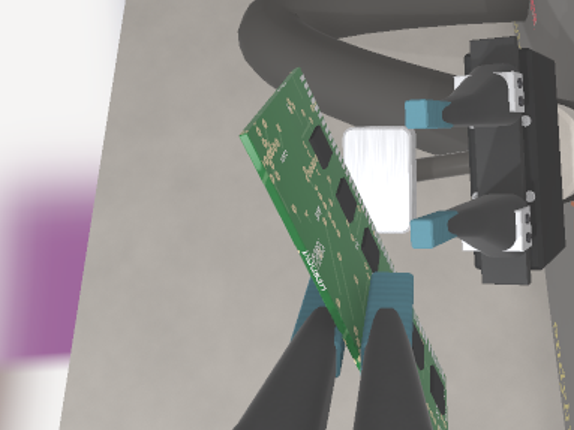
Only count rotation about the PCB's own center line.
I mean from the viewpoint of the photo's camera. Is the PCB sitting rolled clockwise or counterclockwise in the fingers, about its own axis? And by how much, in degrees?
25 degrees counterclockwise
